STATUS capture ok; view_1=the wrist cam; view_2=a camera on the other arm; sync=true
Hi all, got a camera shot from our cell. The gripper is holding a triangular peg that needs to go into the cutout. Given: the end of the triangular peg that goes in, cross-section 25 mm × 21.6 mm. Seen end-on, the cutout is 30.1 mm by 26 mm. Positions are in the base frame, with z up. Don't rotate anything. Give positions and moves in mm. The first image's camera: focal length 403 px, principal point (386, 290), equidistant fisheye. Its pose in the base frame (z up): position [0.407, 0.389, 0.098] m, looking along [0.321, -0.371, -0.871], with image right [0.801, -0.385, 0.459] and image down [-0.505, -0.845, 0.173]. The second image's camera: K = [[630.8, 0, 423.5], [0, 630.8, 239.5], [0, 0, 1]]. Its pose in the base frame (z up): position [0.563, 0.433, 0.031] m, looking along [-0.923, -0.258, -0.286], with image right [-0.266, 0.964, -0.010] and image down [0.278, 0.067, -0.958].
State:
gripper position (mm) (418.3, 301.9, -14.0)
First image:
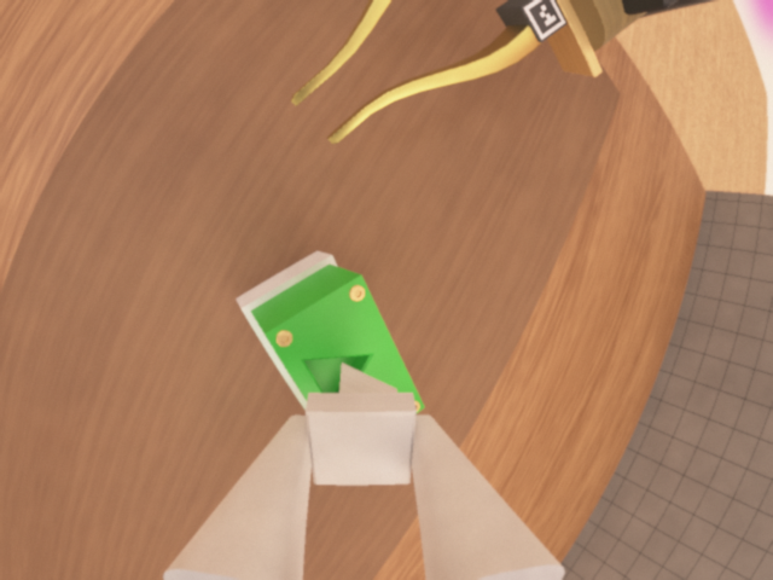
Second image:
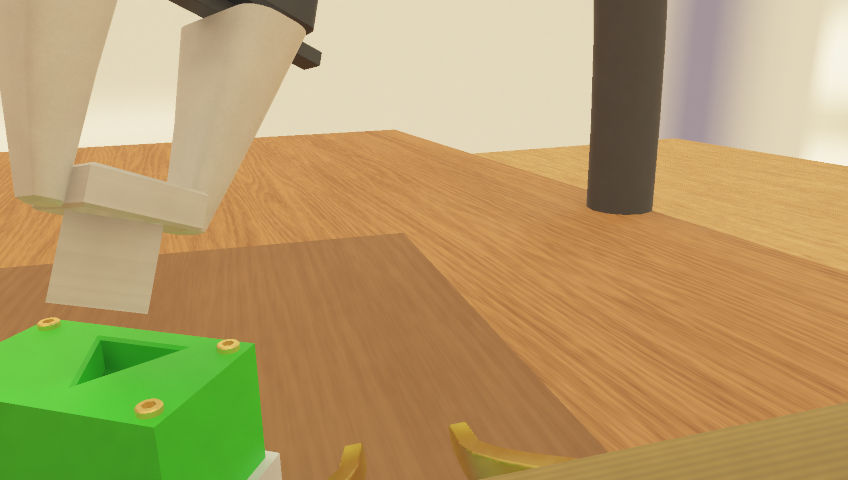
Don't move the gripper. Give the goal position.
(418.3, 301.9, -14.0)
